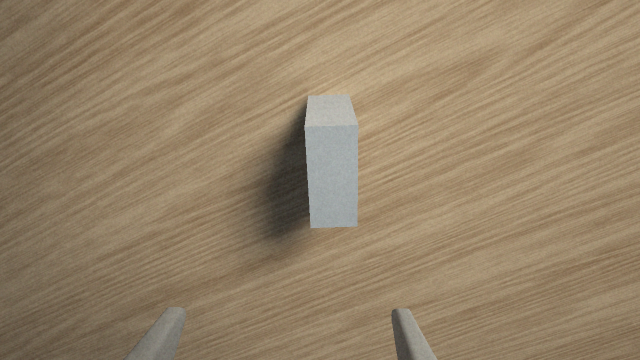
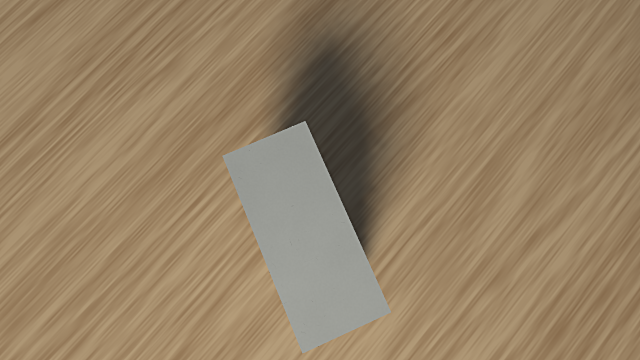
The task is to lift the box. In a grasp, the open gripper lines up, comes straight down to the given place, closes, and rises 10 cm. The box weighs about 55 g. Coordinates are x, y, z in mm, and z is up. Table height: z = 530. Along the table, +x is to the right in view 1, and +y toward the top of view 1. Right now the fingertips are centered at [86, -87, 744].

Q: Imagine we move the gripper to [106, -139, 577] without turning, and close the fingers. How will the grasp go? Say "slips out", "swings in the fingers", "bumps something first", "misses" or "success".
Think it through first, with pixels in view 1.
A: Open fingertips: [286, 203] and [374, 203]
Their height above the table: 47 mm
Way in: clear.
The fingers overlap it by 37 mm from their tips.
Width at the pads: 34 mm
Once gripped, the pads press on it head-on.
Weight: about 55 g
Center of mass: [331, 156], 38 mm horizontally from the middle of where it's gripped
The pads can hold that.
Answer: success
